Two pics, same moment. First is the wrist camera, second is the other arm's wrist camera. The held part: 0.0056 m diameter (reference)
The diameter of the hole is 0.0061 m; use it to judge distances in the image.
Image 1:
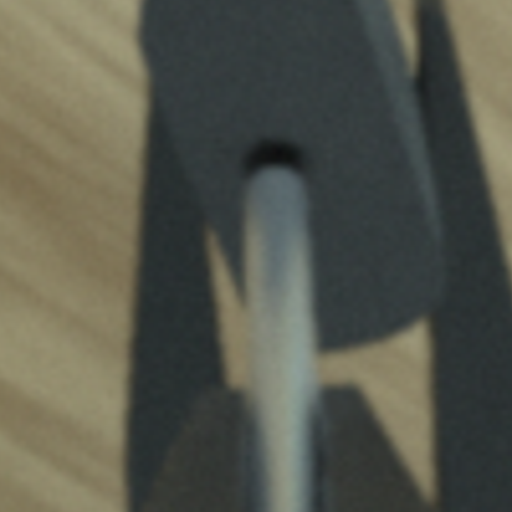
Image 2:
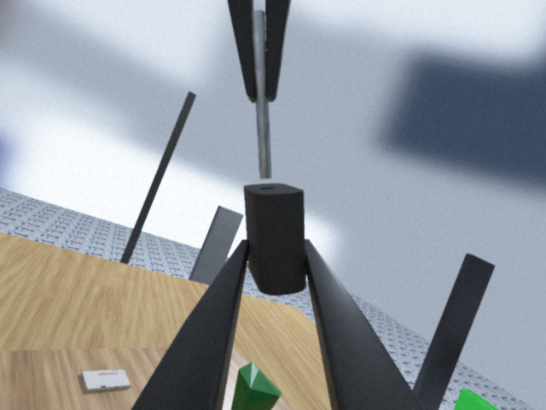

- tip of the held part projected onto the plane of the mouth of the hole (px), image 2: [265, 188]
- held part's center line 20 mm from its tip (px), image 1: [279, 315]
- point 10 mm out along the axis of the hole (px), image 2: [264, 165]
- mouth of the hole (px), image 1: [274, 171]
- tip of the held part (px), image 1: [275, 194]
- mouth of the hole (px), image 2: [265, 188]
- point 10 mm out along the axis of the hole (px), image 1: [276, 226]
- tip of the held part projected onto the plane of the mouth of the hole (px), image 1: [274, 171]
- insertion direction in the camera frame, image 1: [0.01, -0.51, 0.86]
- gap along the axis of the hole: 4.4 mm
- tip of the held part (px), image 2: [265, 178]
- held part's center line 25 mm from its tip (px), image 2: [262, 120]
